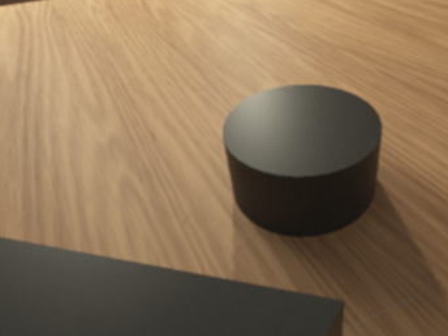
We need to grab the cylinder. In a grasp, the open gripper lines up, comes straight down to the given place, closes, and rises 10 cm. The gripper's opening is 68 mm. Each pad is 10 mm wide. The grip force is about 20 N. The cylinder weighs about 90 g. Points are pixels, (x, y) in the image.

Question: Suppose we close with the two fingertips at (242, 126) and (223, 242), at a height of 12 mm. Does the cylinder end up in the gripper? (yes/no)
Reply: no
